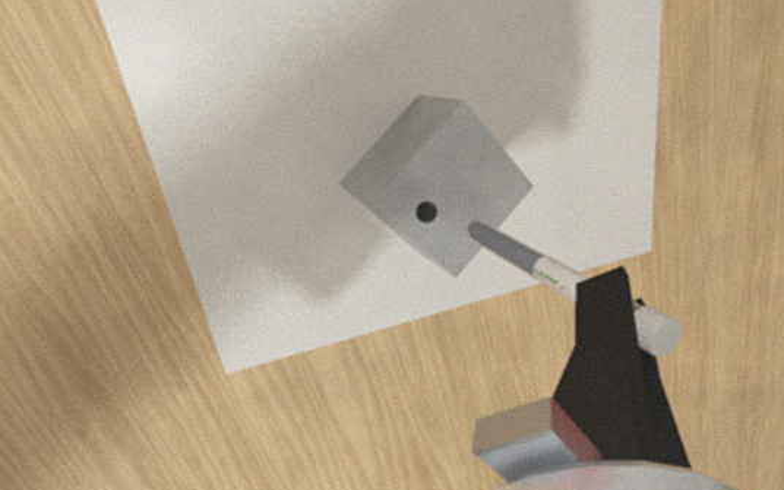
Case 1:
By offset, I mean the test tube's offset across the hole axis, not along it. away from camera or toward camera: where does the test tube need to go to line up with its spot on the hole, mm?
toward camera, 2 mm

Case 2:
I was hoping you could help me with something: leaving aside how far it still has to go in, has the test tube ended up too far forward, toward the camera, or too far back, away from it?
back

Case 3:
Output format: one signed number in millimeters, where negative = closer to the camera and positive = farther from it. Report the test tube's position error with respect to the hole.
2

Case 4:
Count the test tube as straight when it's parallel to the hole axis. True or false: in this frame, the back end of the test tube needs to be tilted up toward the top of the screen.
True

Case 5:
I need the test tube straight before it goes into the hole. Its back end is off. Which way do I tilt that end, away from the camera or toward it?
Toward the camera.

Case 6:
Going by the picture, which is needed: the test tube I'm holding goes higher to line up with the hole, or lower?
lower
